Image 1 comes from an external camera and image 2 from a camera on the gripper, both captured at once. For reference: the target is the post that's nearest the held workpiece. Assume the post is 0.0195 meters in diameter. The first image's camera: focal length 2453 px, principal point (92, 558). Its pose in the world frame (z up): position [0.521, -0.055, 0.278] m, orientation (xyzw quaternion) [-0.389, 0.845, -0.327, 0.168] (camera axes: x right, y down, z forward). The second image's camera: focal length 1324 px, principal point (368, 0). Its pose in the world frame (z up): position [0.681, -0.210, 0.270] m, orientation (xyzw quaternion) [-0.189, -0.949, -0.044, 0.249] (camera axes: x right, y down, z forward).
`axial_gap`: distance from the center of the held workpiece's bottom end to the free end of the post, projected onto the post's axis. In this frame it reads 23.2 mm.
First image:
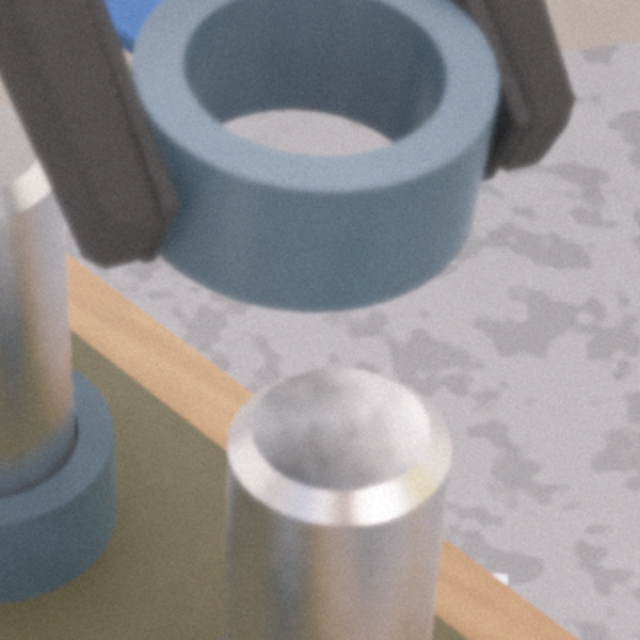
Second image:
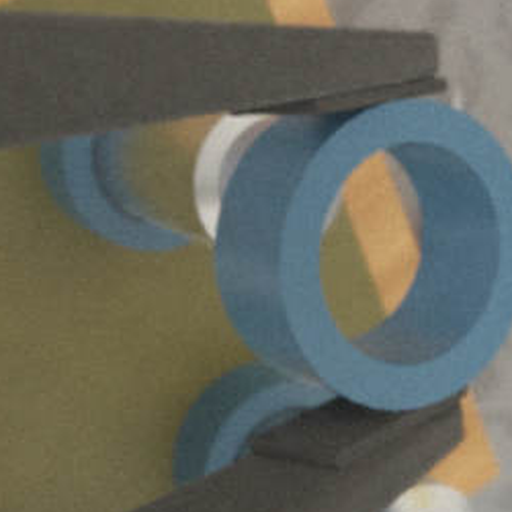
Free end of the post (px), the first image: (340, 428)
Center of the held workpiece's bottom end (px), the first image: (300, 192)
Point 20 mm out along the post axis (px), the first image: (351, 249)
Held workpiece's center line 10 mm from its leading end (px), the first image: (311, 95)
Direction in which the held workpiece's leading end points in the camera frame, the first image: [-0.02, 0.64, 0.77]
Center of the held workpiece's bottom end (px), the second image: (339, 238)
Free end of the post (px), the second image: (279, 181)
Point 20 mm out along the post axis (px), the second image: (362, 202)
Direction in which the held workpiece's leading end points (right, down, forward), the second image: [-0.55, 0.04, 0.83]
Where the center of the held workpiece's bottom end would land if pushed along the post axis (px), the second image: (244, 208)
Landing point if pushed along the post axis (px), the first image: (291, 402)
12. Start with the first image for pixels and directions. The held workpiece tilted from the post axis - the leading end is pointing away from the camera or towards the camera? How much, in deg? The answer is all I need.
Away, 3°
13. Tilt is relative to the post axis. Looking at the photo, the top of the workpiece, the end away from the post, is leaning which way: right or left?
right
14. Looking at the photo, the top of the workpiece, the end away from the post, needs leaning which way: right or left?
left
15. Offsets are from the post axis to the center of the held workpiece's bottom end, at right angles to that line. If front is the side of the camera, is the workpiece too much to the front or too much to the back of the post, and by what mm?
Too much to the back, 3 mm.
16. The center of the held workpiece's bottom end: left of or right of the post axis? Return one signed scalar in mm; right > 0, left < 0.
-4
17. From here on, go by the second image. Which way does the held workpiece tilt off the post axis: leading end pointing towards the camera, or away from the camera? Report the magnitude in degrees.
Towards, 3°
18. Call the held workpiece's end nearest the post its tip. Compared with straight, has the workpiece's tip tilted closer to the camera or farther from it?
Closer to the camera.
